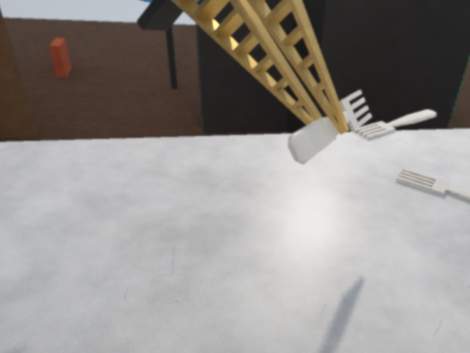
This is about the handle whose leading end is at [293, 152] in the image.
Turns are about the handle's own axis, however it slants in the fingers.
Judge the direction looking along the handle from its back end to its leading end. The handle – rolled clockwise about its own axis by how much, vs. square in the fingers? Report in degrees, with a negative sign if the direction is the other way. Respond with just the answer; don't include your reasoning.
-11

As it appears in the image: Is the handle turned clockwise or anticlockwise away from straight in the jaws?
Clockwise

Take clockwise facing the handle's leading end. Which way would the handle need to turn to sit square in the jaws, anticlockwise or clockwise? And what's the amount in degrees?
Anticlockwise, 11°
